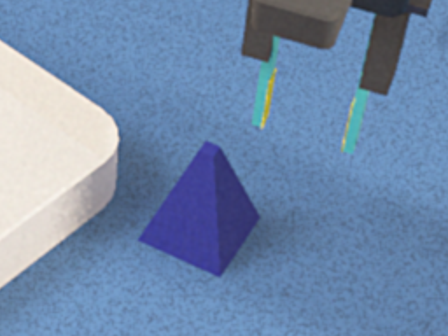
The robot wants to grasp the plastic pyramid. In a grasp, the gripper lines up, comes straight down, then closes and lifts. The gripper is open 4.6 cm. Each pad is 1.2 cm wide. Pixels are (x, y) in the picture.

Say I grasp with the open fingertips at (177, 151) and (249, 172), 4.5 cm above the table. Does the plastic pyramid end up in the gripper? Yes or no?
Yes
